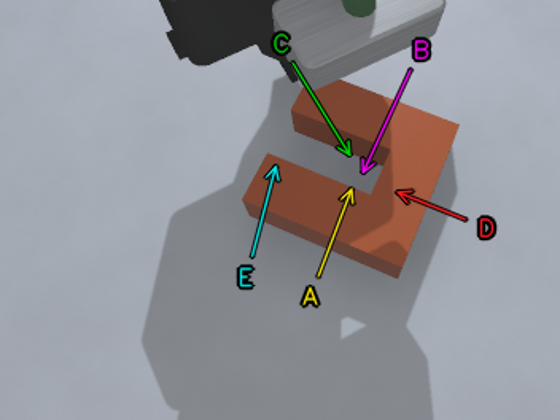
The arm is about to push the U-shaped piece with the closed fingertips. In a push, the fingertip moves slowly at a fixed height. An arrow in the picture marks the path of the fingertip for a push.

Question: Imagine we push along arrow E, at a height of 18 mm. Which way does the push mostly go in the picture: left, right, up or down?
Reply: up

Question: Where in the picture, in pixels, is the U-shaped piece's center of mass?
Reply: (360, 173)

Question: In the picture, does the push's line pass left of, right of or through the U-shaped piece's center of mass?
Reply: Left of it

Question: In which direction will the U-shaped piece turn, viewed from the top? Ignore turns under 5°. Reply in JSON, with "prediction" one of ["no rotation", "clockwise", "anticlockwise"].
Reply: {"prediction": "clockwise"}
